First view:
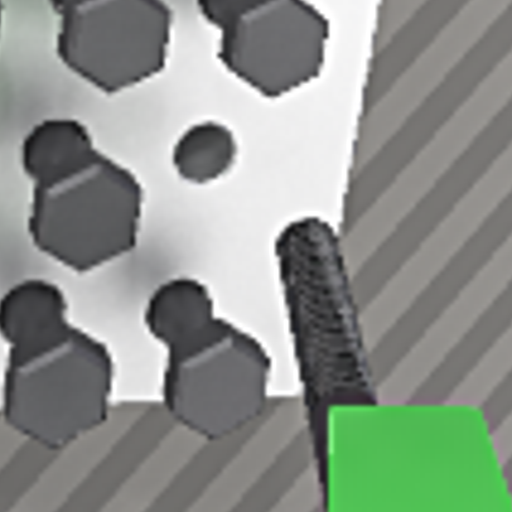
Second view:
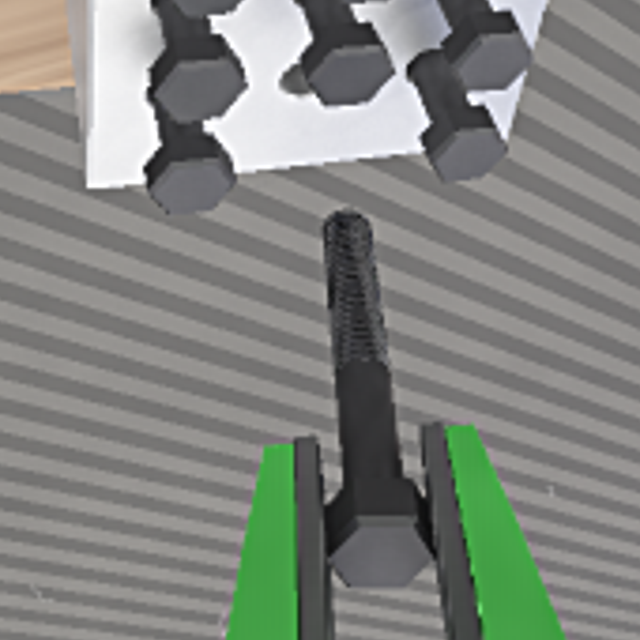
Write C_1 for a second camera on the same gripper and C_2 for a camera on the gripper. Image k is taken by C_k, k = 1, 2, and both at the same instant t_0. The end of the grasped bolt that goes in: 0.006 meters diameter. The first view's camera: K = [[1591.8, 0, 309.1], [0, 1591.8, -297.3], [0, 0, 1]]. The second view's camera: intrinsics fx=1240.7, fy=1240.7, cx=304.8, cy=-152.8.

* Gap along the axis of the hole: 21.0 mm
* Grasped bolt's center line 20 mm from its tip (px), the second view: (360, 360)
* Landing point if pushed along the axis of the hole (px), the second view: (305, 98)
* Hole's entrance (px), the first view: (205, 154)
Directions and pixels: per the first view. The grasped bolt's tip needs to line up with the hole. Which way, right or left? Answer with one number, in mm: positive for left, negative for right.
3.5
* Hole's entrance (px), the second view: (305, 79)
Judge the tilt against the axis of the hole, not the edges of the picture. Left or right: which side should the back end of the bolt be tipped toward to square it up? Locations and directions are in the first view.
Right
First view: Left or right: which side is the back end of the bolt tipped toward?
Left
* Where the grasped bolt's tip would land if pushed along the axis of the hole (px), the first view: (237, 151)
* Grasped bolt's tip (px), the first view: (305, 242)
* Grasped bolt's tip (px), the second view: (346, 227)
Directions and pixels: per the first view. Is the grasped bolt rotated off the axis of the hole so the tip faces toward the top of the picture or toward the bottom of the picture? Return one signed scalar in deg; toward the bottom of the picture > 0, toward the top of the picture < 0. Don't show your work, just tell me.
-10
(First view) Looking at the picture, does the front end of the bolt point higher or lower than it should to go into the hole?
higher
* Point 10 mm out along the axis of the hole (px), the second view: (324, 137)
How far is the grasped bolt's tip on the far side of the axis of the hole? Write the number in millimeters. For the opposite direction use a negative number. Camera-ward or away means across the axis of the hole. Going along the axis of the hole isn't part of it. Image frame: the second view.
3.5
